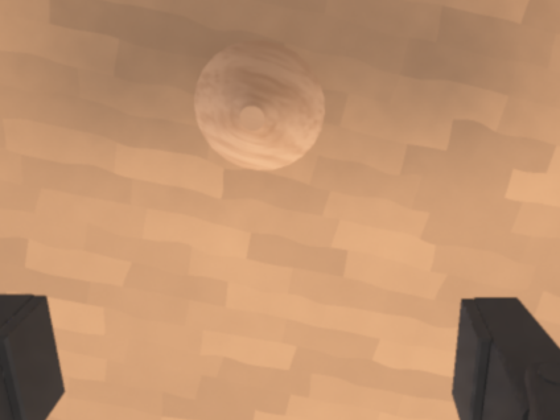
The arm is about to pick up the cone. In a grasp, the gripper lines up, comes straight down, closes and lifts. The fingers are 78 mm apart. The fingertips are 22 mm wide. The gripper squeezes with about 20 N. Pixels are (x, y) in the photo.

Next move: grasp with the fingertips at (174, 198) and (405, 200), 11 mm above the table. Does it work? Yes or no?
No
